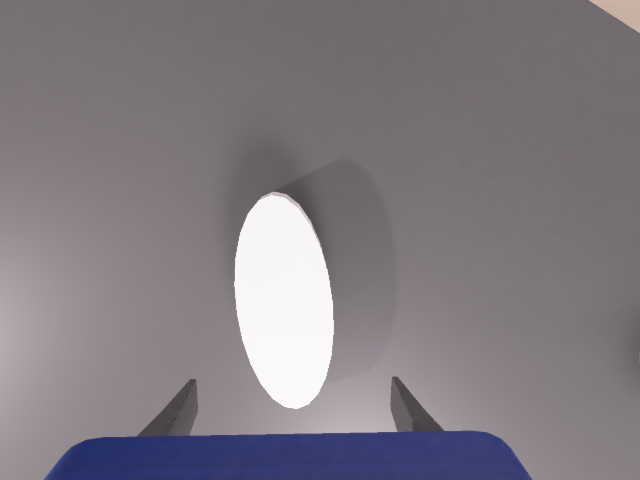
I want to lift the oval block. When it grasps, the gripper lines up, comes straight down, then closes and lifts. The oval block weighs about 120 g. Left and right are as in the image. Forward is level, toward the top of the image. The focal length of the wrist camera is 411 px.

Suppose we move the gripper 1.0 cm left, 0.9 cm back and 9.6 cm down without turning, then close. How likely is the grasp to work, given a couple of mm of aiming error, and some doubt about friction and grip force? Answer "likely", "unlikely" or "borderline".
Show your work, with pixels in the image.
Open fingertips: [219, 320] and [344, 319]
Their height above the table: 1.4 cm
Way in: clear.
The fingers overlap it by 0.5 cm from their tips.
Width at the pads: 6.0 cm
Once gripped, the pads press on it about 5° from head-on.
Weight: about 120 g
Center of mass: [285, 303], 1.0 cm horizontally from the middle of where it's gripped
The pads can hold that.
Answer: likely
